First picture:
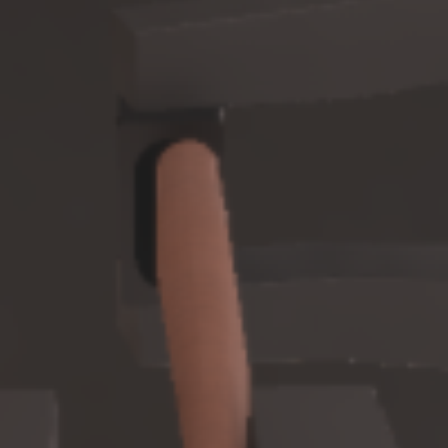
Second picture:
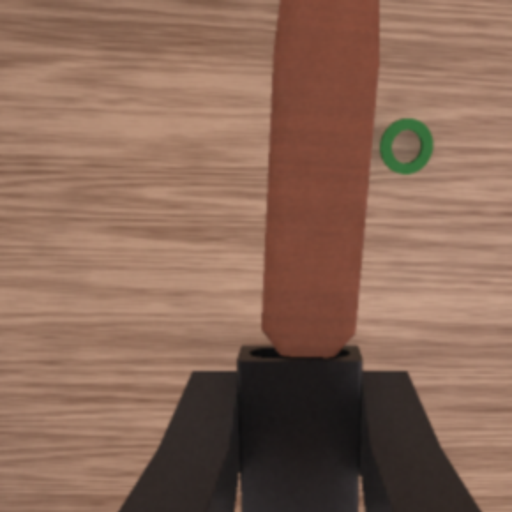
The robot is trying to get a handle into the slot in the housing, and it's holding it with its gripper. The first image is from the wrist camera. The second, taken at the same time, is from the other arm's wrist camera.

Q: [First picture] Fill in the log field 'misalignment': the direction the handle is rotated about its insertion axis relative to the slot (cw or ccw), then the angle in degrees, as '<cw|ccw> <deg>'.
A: ccw 8
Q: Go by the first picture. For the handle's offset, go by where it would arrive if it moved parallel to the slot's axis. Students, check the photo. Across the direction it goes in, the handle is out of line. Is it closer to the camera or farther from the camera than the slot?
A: Closer
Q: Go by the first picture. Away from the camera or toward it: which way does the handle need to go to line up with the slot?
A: away
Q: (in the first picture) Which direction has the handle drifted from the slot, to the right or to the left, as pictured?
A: It has drifted to the right.
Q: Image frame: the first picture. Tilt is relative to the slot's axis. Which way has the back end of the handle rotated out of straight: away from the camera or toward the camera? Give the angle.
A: Toward the camera, 4°
